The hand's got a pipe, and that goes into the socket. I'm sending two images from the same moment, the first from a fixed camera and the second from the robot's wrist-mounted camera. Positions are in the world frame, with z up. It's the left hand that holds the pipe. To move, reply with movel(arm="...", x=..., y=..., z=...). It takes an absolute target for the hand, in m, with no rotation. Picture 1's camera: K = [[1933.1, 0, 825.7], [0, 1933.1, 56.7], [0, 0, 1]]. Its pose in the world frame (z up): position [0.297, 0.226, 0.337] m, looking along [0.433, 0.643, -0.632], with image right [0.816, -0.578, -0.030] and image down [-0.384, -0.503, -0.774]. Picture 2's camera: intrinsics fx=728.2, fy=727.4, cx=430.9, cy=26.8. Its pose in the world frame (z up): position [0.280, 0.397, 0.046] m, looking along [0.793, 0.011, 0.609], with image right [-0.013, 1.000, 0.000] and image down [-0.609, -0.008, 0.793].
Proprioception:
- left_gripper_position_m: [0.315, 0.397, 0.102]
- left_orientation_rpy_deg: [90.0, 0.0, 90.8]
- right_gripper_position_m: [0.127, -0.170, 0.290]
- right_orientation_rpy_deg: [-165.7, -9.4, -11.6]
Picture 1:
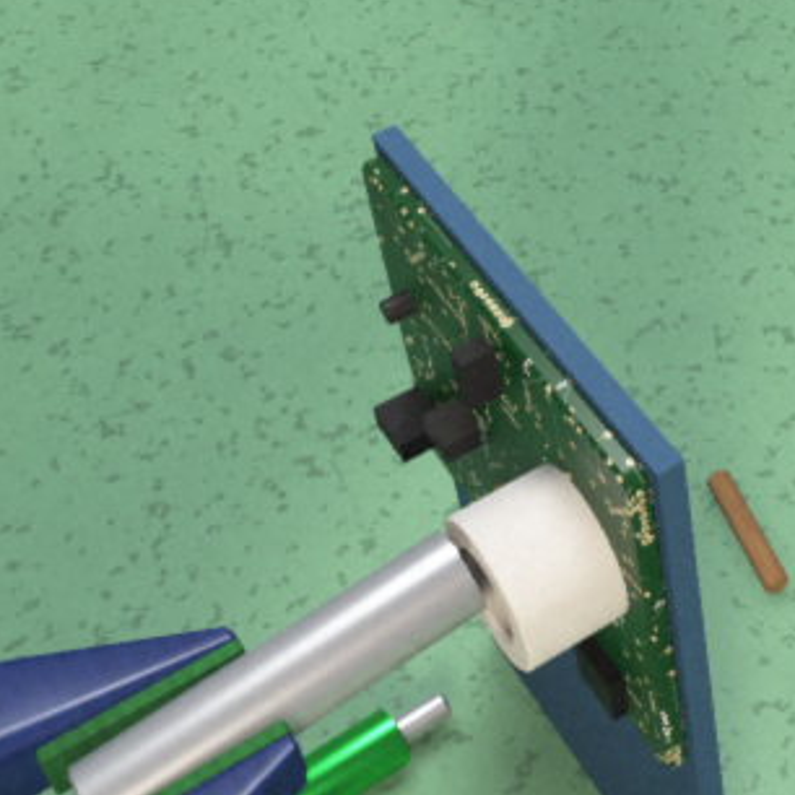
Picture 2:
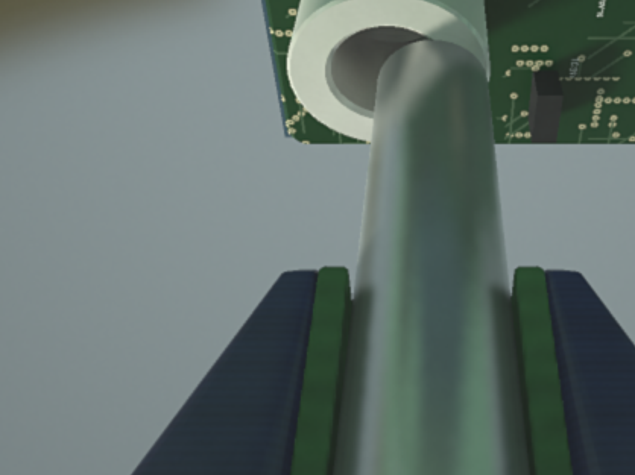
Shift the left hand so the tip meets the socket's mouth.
movel(arm="left", x=0.316, y=0.392, z=0.101)
